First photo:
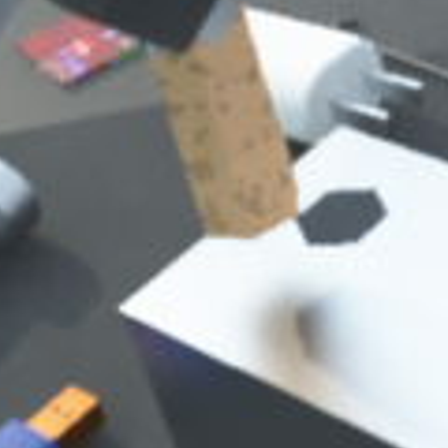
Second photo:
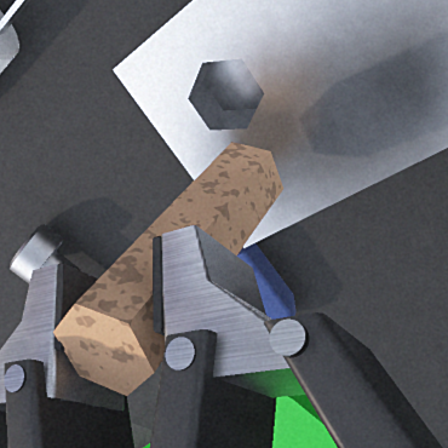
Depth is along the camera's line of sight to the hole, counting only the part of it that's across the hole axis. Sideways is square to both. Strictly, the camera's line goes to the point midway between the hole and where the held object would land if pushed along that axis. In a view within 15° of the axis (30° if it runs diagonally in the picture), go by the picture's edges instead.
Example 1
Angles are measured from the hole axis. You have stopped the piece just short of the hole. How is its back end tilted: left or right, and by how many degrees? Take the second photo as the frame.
Left, 6.9°

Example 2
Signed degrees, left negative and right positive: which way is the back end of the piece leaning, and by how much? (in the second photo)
-6.9°

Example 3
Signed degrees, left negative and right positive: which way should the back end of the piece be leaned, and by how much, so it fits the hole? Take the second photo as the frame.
+6.9°

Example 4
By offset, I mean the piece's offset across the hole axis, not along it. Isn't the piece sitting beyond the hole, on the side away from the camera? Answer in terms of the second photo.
Yes

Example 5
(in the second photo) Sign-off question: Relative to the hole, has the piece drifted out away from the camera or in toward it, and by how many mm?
Out away from the camera, 8.9 mm

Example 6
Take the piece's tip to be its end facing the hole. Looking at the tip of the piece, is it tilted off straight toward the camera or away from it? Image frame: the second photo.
Toward

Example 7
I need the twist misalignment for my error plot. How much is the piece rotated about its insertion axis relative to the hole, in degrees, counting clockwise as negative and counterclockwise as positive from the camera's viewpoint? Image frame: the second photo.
-12.8°

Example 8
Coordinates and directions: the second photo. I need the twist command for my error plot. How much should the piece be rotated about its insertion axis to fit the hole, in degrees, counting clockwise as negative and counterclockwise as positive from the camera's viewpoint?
12.8°

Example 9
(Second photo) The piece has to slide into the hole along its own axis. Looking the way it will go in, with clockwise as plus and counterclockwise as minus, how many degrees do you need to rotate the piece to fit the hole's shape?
-12.8°

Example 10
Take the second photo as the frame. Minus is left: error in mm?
14.1 mm

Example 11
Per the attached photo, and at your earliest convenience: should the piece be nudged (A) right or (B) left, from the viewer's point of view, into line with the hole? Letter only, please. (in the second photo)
B

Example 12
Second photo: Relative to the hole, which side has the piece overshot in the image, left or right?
Right
